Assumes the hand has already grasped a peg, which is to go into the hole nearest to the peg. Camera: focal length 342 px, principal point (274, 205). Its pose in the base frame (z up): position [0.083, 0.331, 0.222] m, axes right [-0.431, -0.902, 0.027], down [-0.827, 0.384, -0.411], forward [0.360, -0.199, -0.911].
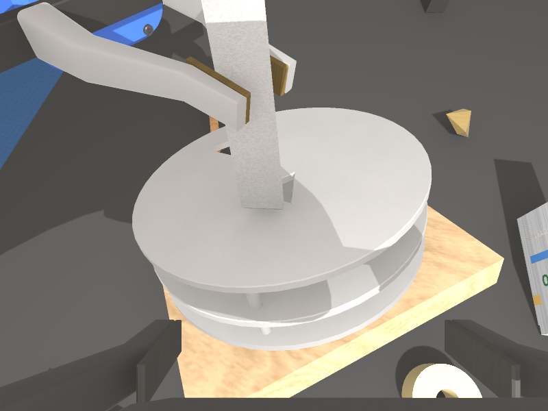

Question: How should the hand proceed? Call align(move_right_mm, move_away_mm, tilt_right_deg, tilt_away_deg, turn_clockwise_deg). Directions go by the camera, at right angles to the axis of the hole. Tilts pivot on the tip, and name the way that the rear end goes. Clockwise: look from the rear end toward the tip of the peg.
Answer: align(7.3, 11.6, -6, 0, 28)
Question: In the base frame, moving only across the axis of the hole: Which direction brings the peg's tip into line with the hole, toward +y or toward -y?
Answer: -y
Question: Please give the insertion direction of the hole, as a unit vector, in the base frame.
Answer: [-0.50, 0.00, -0.86]
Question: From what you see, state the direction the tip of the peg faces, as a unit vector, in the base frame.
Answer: [-0.47, 0.10, -0.88]
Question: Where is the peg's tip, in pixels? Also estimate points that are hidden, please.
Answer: (265, 202)
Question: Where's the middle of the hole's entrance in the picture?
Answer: (278, 188)
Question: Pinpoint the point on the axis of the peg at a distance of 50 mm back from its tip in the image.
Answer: (249, 87)
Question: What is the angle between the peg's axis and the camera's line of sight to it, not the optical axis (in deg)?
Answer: 53 degrees
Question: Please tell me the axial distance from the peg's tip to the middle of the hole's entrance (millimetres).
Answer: 2.2 mm
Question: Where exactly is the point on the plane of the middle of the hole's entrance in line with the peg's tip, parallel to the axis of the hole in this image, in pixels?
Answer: (266, 206)
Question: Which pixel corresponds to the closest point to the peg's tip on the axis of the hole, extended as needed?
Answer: (277, 184)
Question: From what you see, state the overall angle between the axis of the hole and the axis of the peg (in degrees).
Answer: 6 degrees
